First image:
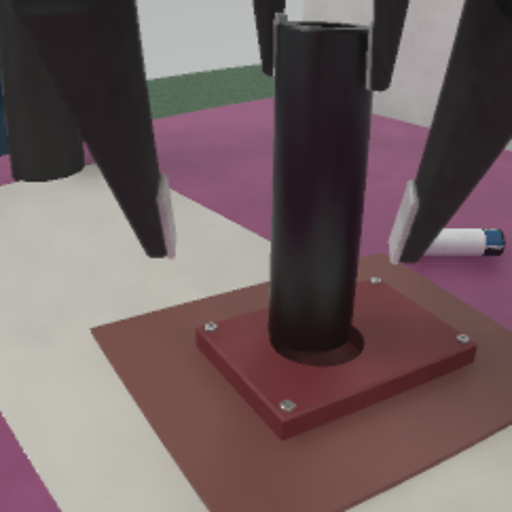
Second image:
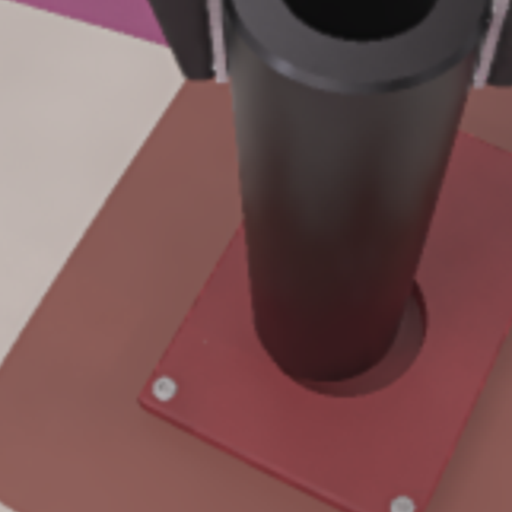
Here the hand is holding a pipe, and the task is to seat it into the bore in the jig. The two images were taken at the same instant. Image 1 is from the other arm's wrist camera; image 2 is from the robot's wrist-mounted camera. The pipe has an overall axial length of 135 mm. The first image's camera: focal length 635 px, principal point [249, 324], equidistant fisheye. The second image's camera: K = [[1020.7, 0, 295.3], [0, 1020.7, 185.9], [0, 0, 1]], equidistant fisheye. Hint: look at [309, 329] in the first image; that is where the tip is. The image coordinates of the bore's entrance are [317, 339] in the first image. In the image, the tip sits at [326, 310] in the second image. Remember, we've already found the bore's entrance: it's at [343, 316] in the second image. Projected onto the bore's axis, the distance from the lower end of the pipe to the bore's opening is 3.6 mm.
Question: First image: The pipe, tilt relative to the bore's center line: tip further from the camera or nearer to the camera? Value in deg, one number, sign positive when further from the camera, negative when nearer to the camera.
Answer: 0
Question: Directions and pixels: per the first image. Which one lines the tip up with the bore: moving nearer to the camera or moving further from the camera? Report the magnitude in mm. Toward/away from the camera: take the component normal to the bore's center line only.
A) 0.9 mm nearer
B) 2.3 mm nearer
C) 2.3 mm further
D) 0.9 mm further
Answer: B
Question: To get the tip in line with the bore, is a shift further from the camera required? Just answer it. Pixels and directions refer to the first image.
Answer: No
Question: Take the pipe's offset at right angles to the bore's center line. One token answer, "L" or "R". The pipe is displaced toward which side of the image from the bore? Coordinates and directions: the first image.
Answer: L
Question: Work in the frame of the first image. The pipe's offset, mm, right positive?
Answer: -3.9 mm
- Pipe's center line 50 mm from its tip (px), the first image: [316, 228]
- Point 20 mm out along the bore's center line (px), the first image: [320, 301]
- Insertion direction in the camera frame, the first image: [-0.01, 0.85, 0.52]
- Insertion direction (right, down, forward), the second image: [-0.01, 0.45, 0.89]
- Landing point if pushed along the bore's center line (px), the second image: [326, 315]
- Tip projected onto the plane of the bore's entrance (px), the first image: [309, 335]
